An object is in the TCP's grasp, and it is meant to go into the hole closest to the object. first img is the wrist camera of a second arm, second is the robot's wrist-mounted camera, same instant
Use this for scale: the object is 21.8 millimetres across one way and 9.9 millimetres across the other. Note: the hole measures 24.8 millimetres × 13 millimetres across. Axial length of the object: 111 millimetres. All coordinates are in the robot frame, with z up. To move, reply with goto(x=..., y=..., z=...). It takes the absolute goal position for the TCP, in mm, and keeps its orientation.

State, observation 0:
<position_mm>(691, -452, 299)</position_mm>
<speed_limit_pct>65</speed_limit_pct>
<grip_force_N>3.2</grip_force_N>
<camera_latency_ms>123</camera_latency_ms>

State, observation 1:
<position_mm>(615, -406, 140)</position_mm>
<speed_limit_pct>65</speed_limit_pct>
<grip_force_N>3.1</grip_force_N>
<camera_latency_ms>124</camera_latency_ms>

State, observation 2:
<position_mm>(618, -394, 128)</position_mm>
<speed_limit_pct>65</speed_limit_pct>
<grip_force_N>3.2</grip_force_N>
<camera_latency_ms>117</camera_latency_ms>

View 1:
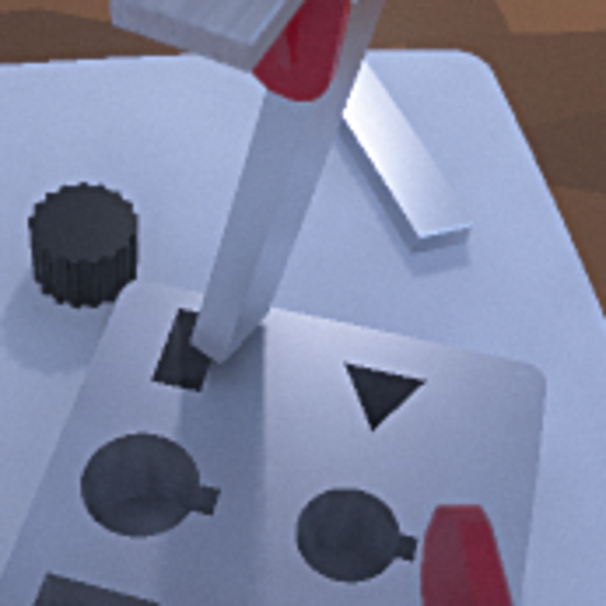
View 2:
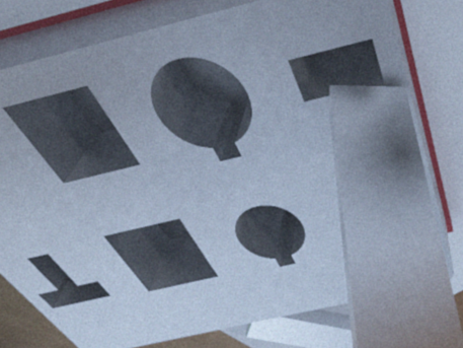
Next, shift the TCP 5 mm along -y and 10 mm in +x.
goto(x=628, y=-399, z=128)

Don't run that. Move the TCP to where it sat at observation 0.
goto(x=691, y=-452, z=299)
